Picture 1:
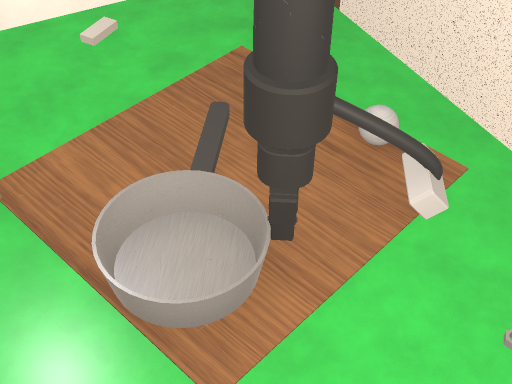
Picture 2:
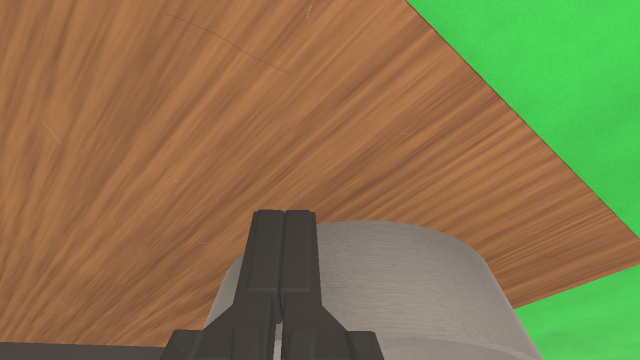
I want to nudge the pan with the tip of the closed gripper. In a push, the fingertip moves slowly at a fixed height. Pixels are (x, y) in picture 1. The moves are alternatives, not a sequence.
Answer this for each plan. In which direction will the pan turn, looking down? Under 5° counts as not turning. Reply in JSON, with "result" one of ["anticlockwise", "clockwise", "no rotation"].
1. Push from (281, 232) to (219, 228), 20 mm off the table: {"result": "anticlockwise"}
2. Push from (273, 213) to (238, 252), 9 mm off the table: {"result": "clockwise"}
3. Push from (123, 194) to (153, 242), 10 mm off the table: {"result": "anticlockwise"}
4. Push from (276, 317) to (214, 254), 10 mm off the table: {"result": "anticlockwise"}
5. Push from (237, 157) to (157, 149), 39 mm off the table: {"result": "anticlockwise"}
